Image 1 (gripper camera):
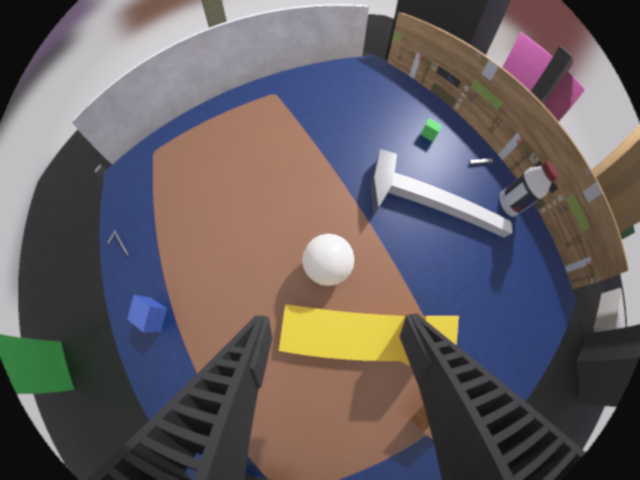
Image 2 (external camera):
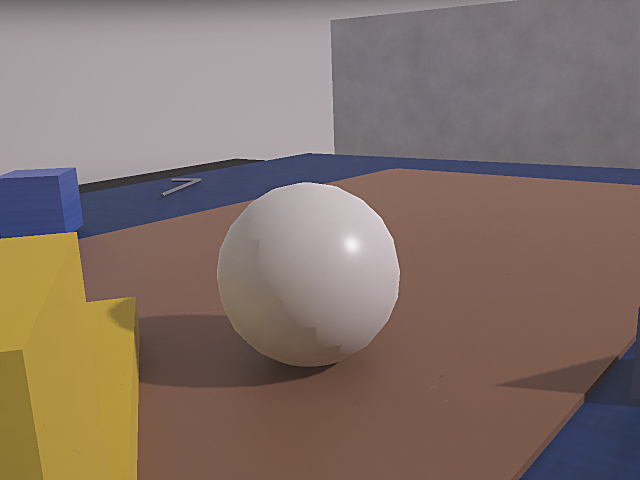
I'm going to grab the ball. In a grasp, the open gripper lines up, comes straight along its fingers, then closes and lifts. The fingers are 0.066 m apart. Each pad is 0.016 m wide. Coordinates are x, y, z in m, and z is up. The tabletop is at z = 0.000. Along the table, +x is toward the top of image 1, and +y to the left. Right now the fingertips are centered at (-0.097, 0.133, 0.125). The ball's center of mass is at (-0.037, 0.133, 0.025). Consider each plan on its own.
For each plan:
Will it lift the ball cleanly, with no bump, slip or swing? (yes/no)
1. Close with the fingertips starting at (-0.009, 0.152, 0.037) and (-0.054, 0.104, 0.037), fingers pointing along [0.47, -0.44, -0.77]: yes
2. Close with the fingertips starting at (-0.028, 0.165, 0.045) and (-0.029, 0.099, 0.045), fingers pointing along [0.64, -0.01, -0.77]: no
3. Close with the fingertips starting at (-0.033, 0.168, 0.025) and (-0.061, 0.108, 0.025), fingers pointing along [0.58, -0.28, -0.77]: yes
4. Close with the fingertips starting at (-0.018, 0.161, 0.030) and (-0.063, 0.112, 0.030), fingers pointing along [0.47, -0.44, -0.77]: yes
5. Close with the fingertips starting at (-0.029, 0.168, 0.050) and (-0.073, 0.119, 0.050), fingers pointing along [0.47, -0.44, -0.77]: no
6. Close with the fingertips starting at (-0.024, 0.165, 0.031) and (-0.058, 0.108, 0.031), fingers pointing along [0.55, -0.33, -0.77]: yes
